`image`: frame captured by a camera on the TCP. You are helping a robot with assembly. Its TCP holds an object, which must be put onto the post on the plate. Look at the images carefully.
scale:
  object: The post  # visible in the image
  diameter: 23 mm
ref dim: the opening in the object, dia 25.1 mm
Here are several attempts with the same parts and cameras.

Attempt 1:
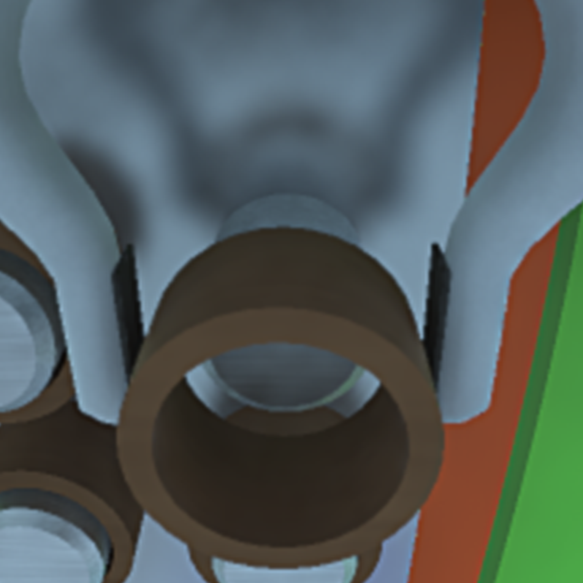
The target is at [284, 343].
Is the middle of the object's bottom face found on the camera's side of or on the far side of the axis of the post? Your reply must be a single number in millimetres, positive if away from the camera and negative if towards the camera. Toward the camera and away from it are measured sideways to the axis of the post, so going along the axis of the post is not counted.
0.0
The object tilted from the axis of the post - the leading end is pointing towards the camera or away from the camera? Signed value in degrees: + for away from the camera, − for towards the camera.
0
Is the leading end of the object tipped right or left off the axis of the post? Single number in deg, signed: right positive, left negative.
0
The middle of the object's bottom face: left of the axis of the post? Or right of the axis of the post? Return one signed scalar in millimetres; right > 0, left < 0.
0.0
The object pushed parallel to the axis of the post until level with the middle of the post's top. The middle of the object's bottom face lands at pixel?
[284, 343]

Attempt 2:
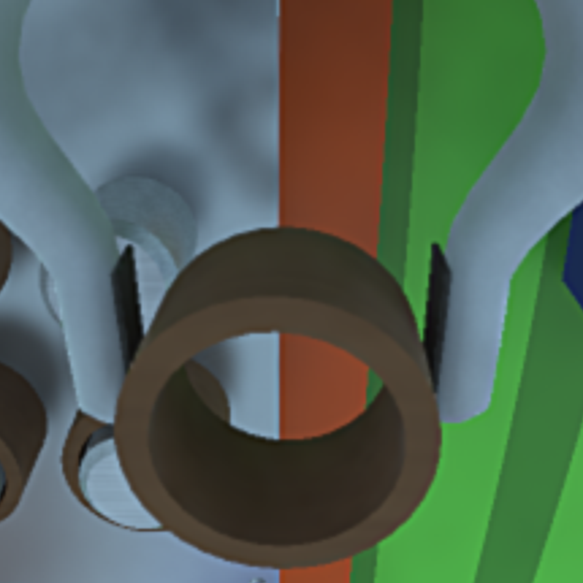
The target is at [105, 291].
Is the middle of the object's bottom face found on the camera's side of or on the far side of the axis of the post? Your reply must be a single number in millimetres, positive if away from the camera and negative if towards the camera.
-12.1
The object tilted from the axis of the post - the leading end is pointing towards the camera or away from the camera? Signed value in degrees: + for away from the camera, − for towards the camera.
2
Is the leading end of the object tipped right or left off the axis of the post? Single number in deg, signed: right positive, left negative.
2
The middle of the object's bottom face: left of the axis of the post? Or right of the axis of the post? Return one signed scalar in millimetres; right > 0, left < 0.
25.8
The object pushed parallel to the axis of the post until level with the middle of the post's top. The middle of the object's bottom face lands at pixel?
[288, 269]
